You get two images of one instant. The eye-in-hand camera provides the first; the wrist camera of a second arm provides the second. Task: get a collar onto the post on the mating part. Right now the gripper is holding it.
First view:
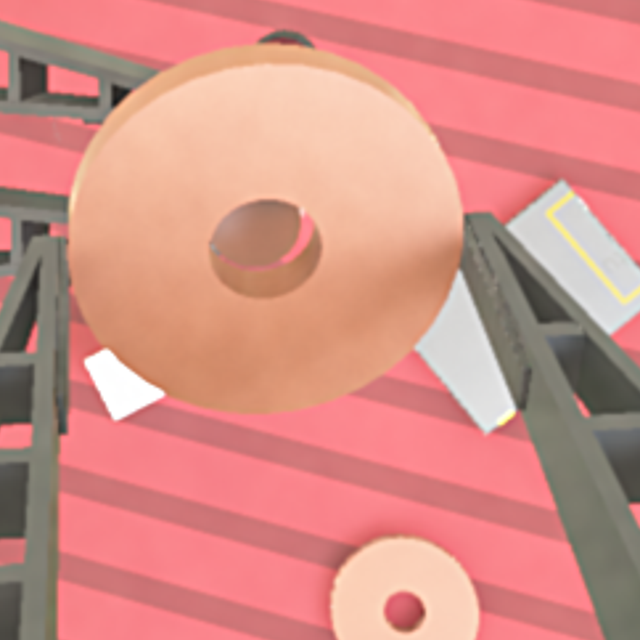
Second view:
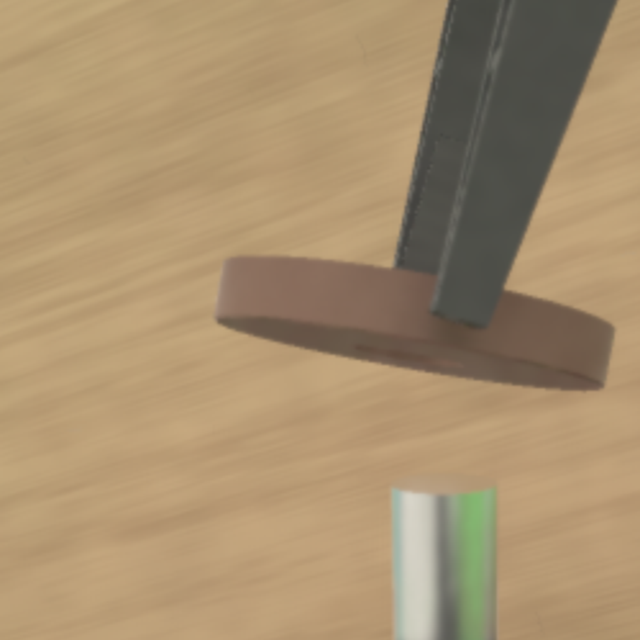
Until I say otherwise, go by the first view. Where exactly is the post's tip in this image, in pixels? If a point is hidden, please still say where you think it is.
(253, 221)

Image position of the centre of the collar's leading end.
(259, 222)

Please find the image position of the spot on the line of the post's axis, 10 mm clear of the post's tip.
(248, 243)

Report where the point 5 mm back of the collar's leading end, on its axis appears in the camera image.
(264, 243)

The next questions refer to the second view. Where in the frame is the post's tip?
(444, 483)

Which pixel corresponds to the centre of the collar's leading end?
(407, 356)

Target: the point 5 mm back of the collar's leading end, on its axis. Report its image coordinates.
(415, 312)

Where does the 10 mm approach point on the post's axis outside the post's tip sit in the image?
(443, 397)

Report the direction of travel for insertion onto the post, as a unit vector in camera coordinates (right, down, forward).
[0.03, 0.97, 0.24]

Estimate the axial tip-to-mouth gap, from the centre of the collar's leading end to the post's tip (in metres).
0.0146

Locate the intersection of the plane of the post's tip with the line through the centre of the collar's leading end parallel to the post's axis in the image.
(408, 482)

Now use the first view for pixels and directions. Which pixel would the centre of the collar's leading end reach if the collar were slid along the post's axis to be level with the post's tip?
(264, 191)

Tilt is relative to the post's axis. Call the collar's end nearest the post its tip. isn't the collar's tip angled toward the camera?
yes

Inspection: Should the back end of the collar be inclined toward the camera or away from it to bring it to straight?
The back end should be inclined 10° toward the camera.

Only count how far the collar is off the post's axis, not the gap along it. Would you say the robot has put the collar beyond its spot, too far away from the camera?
No

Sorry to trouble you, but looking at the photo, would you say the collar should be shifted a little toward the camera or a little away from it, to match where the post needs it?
away

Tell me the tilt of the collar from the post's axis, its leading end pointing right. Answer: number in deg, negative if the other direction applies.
-11

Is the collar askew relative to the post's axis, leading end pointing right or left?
left

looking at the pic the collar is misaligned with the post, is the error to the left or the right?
to the right

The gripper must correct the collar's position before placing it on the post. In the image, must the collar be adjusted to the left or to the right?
To the left
